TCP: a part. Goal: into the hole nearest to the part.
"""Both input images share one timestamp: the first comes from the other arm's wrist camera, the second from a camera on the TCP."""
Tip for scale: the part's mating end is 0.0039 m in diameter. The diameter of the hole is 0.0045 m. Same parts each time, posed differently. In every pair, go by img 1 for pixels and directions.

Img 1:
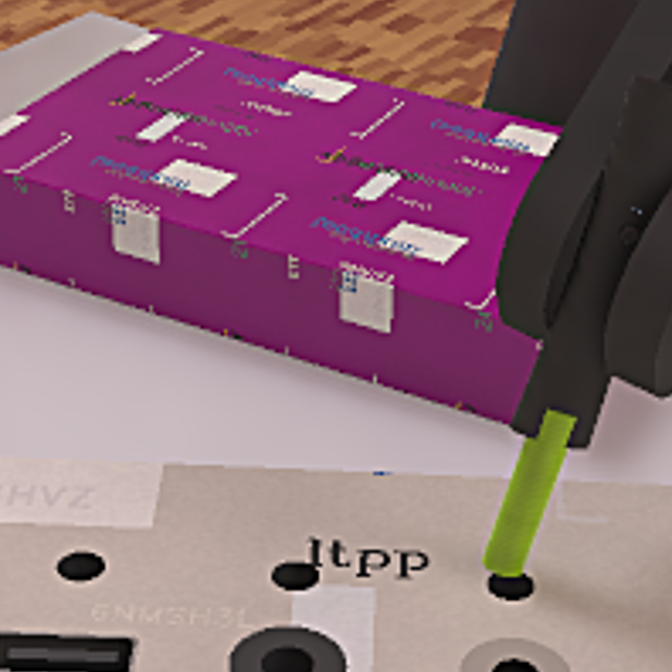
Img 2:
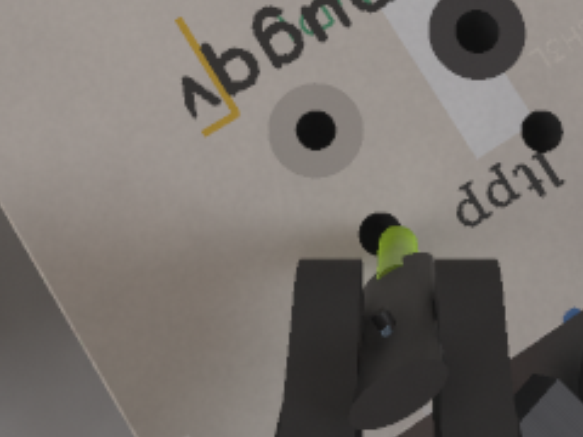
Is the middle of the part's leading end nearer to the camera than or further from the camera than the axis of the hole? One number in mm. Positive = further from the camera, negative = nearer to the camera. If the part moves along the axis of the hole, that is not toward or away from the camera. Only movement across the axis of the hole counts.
+1.7
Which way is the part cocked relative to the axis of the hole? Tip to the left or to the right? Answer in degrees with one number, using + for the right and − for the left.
-12
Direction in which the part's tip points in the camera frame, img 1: [-0.26, 0.79, 0.55]

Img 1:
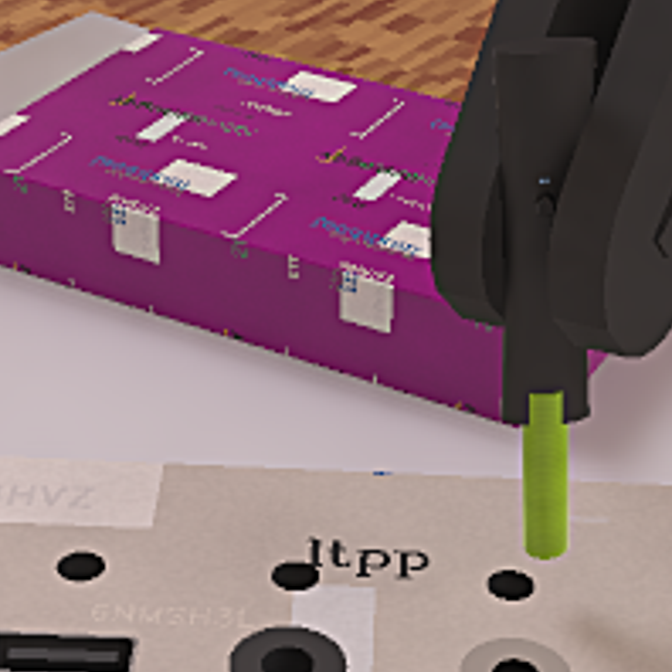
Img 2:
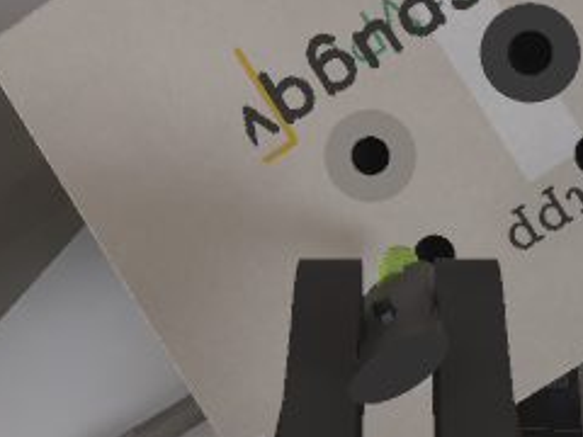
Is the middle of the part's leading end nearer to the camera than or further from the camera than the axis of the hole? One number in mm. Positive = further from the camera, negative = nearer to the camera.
-1.4
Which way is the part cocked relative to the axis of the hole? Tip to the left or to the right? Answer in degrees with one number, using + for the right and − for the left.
+7
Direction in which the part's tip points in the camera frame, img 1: [0.09, 0.74, 0.67]

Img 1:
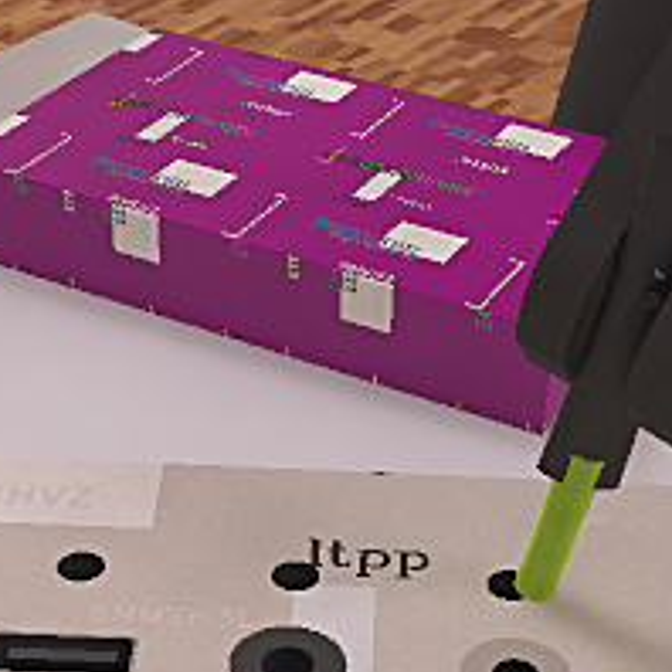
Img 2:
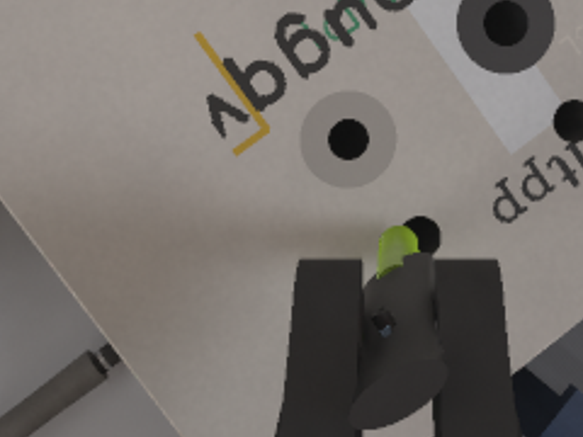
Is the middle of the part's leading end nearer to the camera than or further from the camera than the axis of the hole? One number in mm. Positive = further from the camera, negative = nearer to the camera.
-0.6
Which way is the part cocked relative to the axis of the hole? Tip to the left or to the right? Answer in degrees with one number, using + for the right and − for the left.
-10
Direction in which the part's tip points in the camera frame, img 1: [-0.19, 0.65, 0.74]

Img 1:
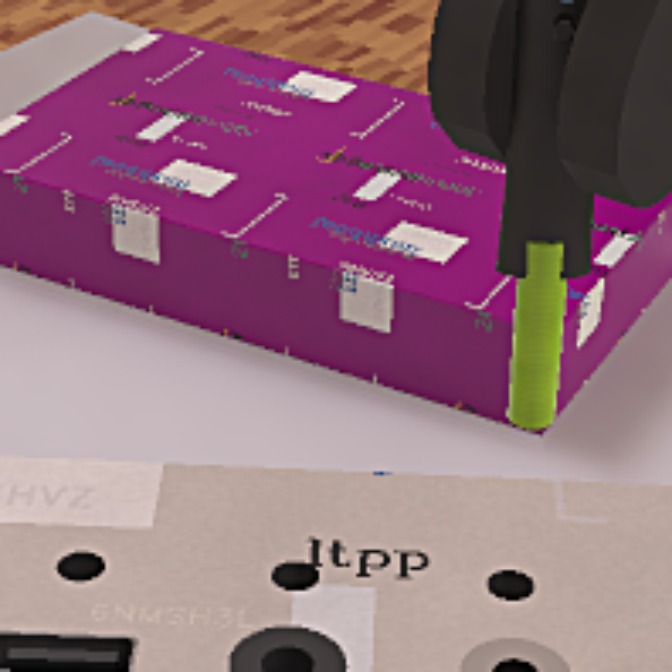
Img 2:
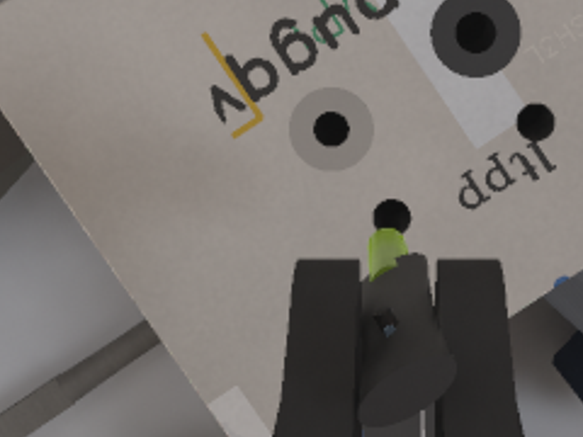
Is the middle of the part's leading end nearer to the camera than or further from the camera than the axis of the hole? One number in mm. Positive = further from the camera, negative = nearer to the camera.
-1.0
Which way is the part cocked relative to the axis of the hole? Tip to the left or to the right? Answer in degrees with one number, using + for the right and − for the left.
+2
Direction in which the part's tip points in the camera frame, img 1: [0.02, 0.72, 0.70]

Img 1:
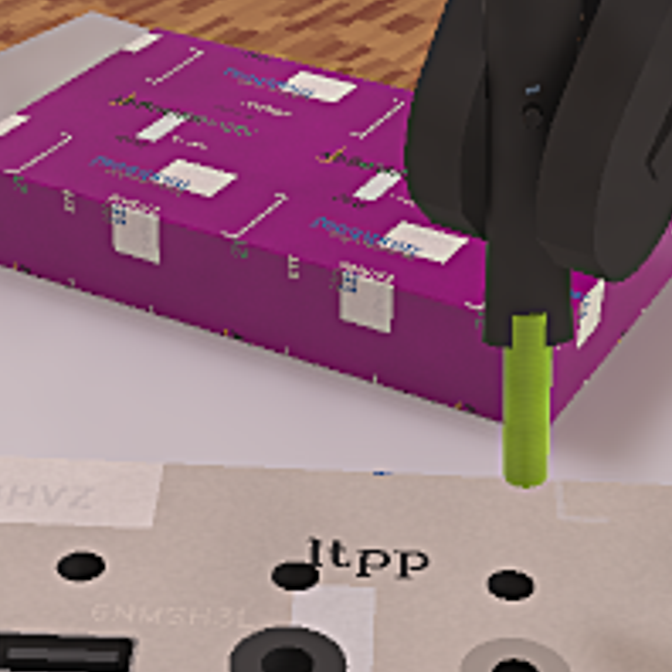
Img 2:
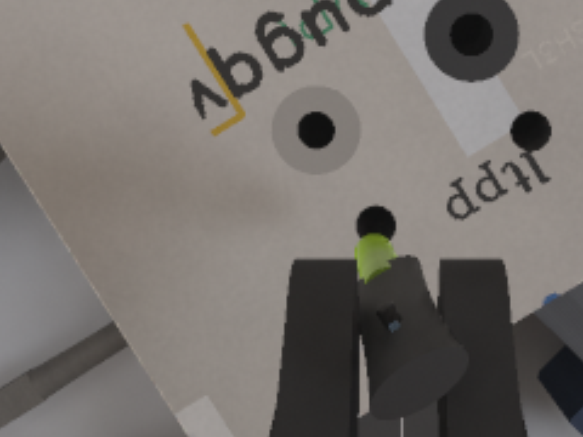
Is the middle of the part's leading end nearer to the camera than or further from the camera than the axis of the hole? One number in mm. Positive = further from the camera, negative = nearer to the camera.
+0.2
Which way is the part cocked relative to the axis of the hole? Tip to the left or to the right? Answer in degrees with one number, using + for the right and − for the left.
+5
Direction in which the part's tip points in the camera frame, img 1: [0.07, 0.72, 0.69]
